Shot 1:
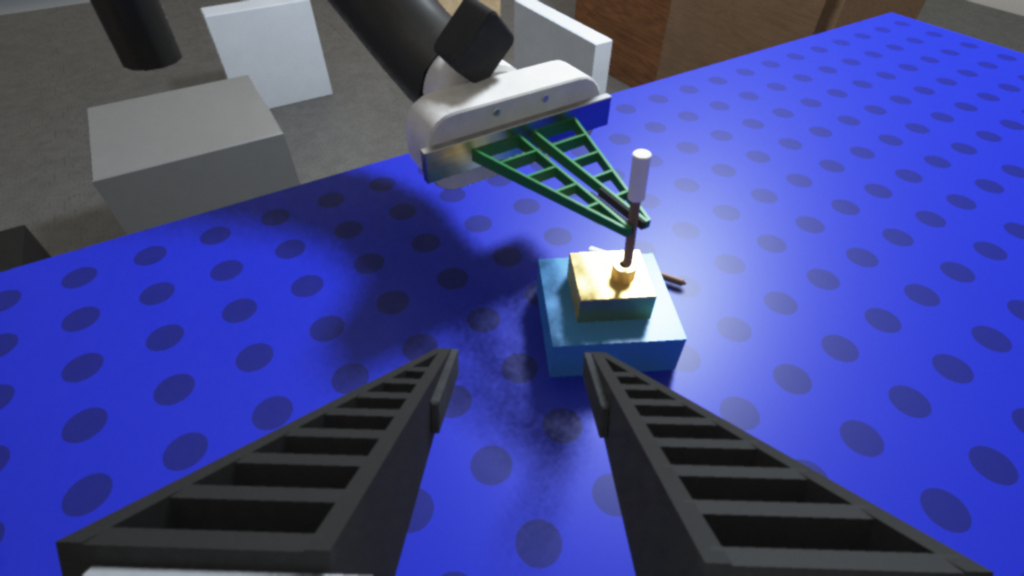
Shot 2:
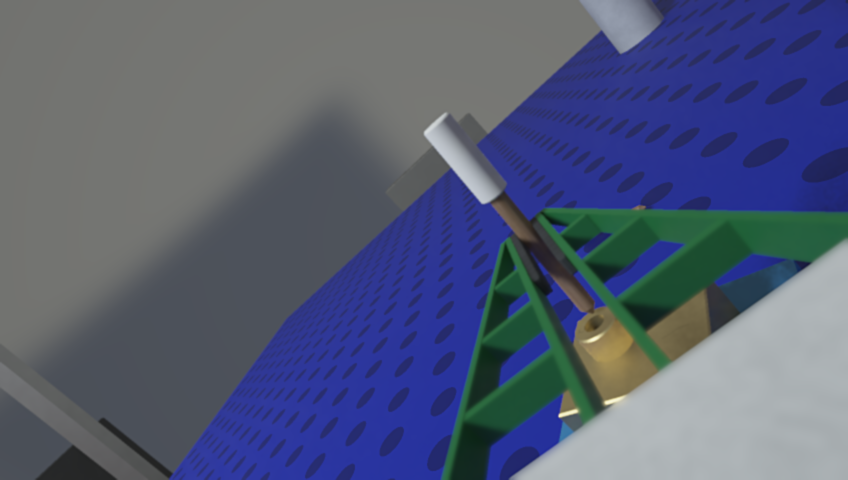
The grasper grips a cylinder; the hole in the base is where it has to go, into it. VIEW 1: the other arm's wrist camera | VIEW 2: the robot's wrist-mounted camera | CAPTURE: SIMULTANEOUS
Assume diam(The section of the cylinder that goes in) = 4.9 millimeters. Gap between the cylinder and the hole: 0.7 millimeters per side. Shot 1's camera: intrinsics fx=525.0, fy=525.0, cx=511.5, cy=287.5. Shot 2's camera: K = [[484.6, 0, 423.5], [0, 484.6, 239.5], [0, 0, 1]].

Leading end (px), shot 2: [593, 312]
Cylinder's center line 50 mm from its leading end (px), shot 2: [482, 179]
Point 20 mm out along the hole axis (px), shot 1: [631, 236]

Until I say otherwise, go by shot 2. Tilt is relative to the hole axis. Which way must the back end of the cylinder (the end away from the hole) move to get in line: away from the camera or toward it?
Away from the camera

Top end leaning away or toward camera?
toward
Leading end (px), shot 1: [626, 267]
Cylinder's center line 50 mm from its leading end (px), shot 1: [637, 189]
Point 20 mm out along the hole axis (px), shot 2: [548, 273]
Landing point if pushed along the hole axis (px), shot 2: [595, 315]
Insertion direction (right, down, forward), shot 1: [-0.01, 0.70, 0.71]

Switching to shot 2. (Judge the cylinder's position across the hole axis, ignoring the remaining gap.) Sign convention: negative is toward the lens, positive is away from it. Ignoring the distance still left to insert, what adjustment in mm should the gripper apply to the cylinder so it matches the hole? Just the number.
-2.9

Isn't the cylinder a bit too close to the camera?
No
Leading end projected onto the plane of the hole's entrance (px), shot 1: [626, 268]
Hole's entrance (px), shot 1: [625, 264]
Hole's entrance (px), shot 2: [594, 323]

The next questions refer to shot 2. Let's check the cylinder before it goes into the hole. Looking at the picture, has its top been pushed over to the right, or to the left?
Right

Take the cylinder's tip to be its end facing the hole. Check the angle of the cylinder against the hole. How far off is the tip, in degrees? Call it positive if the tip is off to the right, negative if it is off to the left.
-2°

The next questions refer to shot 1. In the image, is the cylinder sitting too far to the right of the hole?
Yes

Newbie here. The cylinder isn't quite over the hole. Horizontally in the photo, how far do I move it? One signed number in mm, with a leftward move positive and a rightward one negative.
+1.2 mm
